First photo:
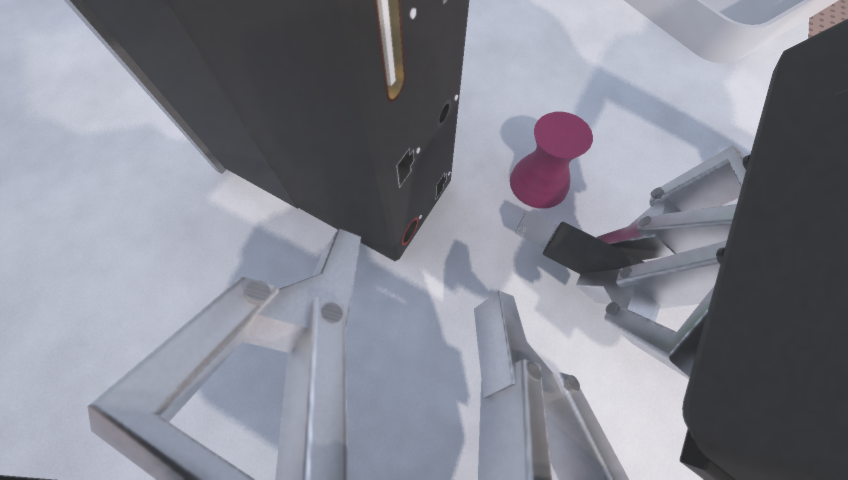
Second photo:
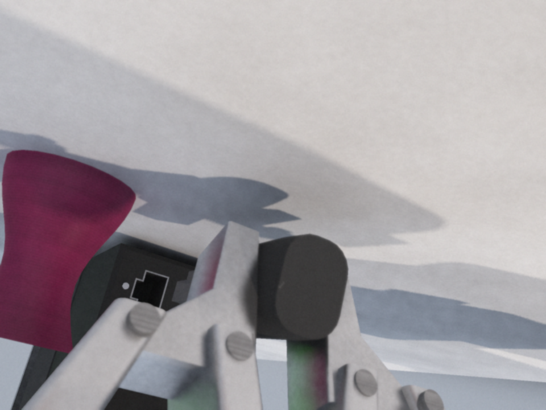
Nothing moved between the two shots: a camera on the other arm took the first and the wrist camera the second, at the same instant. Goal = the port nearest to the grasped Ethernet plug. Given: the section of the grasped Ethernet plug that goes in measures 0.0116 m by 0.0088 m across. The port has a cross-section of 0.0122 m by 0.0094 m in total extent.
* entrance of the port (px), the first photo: [440, 186]
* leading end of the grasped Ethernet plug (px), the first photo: [520, 222]
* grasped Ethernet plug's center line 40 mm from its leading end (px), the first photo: [606, 266]
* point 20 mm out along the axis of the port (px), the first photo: [477, 205]
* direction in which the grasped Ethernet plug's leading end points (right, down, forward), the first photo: [-0.85, -0.47, 0.22]
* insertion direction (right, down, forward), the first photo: [-0.86, -0.46, 0.21]
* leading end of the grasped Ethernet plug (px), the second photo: [194, 297]
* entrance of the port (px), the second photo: [151, 293]
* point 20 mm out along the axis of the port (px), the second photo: [171, 290]
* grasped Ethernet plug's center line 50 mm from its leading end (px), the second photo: [297, 287]
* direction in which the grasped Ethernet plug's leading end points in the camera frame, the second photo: [-0.49, 0.17, 0.86]
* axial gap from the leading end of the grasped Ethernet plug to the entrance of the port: 40.7 mm
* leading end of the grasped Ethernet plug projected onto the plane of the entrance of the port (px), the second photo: [148, 302]
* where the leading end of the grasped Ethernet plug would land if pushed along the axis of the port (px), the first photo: [440, 182]
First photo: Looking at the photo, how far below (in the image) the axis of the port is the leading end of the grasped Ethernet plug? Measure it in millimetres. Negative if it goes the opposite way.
-1.6
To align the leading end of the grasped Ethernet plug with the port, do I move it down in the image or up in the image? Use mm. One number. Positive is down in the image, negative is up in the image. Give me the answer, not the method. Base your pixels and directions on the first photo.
1.6
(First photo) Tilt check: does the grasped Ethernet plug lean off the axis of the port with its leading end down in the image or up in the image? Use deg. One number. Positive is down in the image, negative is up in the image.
-1
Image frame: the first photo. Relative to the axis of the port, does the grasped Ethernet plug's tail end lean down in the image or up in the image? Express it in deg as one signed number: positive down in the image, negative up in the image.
1
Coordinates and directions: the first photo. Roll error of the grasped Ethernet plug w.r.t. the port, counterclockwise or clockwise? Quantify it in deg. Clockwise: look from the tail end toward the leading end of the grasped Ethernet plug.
clockwise, 1 degree
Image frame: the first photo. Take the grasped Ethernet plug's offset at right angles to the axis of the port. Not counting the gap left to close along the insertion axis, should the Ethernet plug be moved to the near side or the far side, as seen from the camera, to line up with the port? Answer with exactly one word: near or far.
far
